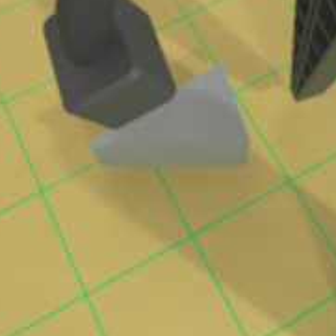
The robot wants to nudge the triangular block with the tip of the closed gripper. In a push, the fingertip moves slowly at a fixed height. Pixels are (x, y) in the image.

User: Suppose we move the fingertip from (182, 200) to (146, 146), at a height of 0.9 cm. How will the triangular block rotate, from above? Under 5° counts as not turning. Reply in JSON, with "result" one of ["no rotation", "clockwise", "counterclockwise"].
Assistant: {"result": "clockwise"}
